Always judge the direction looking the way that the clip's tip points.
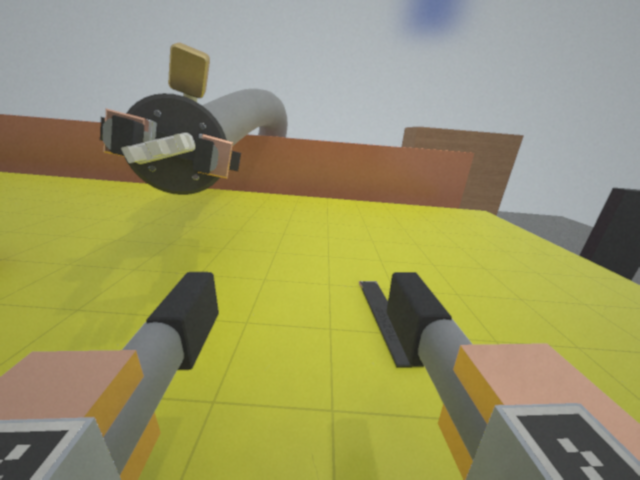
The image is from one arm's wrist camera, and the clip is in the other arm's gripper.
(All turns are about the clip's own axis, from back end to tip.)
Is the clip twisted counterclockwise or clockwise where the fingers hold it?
clockwise

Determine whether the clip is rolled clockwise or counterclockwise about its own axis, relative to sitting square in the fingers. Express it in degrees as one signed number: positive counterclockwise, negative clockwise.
-29.4
